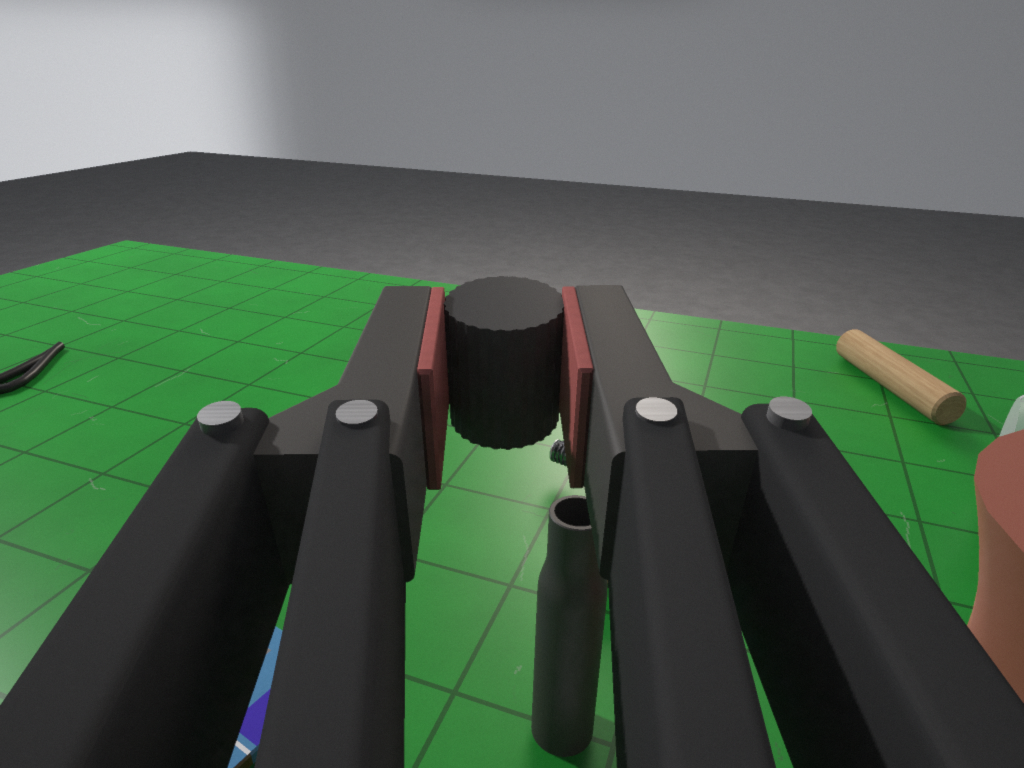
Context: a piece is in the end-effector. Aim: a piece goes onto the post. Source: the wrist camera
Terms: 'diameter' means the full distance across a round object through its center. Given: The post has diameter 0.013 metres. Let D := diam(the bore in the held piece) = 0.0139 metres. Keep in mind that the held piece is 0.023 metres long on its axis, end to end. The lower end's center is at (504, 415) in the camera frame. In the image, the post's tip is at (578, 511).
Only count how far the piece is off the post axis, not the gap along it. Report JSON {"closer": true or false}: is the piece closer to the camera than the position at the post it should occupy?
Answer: {"closer": true}
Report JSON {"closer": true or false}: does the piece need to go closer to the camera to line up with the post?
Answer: {"closer": false}
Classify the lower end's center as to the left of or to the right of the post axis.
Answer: Left
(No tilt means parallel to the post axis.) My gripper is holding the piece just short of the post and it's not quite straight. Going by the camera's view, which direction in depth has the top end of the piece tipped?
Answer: Toward the camera
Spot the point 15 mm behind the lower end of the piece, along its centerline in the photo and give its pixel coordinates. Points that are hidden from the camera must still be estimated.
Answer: (504, 342)
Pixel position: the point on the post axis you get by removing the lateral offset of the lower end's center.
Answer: (588, 376)
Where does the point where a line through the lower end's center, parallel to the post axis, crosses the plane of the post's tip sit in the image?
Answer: (502, 561)
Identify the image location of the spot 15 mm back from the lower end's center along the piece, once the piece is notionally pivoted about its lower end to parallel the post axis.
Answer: (505, 337)
